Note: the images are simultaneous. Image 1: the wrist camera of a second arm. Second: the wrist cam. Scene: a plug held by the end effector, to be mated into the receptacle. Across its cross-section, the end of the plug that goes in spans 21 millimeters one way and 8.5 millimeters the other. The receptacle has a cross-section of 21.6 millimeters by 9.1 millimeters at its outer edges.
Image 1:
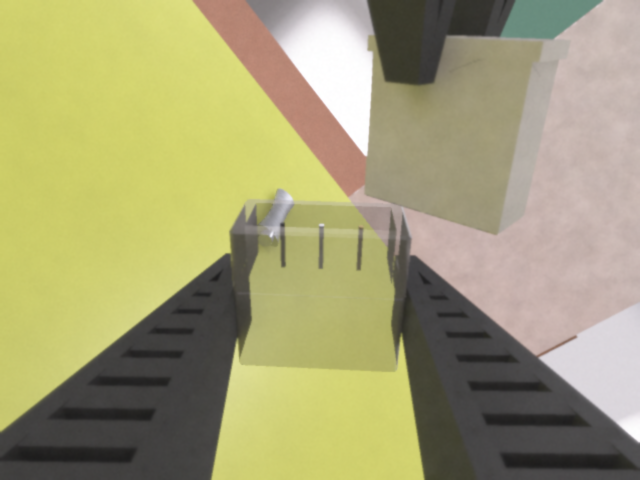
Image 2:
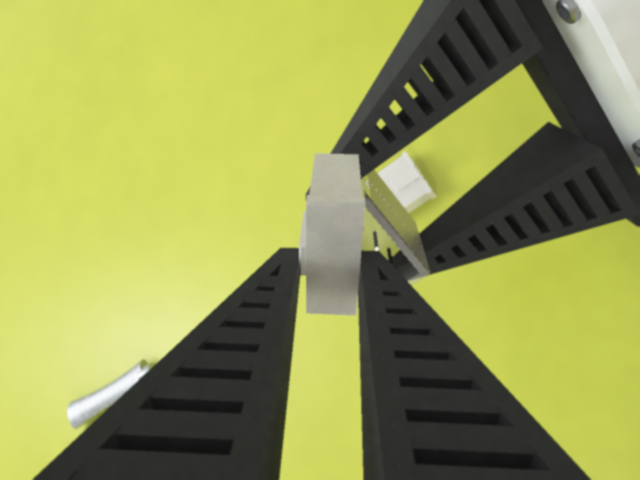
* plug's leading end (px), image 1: (439, 206)
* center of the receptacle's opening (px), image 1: (321, 215)
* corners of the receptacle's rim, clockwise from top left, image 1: (256, 202), (391, 207), (396, 230), (244, 225)
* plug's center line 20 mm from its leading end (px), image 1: (459, 58)
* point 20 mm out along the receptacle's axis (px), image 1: (324, 75)
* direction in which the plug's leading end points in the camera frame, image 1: [-0.01, 0.90, 0.43]
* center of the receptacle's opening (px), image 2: (377, 252)
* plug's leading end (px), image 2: (334, 201)
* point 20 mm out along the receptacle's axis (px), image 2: (384, 309)
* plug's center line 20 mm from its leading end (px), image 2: (333, 254)
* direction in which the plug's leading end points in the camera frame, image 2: [0.04, -0.52, 0.85]
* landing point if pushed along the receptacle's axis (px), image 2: (334, 196)
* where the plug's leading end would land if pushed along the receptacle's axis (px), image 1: (437, 222)
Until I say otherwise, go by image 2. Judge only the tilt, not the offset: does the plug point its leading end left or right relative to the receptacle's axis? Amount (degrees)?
0 degrees
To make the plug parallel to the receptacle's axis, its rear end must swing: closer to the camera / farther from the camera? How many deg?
0 degrees
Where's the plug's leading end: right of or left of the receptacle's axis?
left
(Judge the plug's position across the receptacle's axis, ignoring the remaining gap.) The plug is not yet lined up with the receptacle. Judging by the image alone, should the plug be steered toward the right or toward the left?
Toward the right
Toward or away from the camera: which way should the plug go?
Away from the camera
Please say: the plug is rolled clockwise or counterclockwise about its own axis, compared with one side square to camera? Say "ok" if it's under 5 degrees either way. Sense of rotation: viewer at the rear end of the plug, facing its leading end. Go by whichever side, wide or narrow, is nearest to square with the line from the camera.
ok
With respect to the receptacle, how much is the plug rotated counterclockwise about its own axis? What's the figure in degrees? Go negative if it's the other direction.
-40
